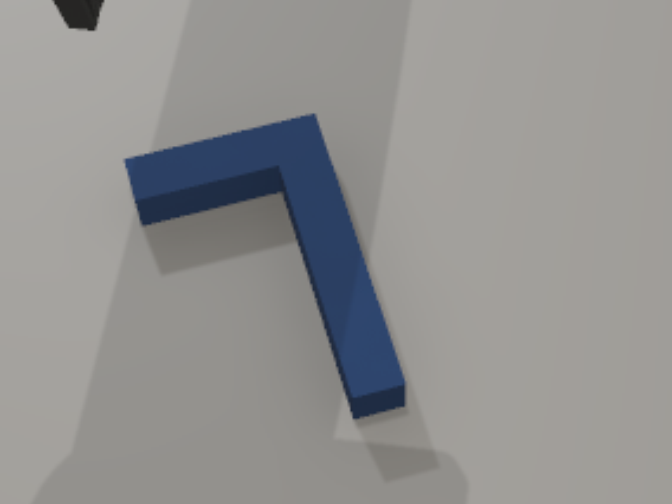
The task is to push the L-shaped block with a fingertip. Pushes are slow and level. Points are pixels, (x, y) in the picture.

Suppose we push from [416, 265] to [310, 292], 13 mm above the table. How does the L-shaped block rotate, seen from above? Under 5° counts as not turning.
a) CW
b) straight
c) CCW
a

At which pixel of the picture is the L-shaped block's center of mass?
[292, 233]
